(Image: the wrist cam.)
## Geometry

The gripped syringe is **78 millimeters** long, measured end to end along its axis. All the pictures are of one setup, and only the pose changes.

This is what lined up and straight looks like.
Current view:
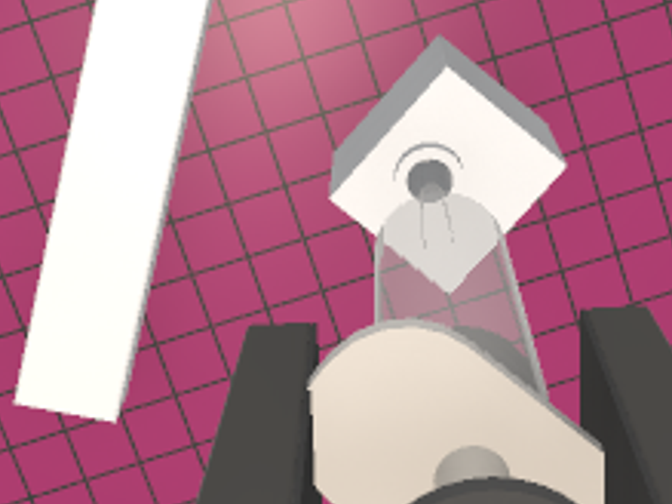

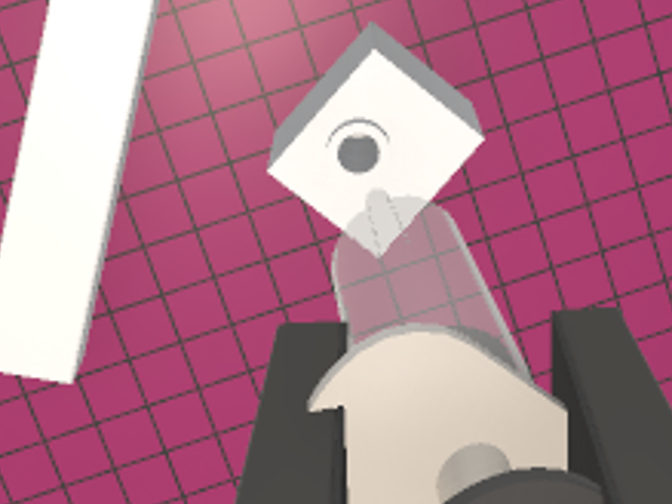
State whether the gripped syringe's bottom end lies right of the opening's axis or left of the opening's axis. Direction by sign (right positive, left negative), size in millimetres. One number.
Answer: 3
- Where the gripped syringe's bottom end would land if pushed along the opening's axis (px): (373, 146)
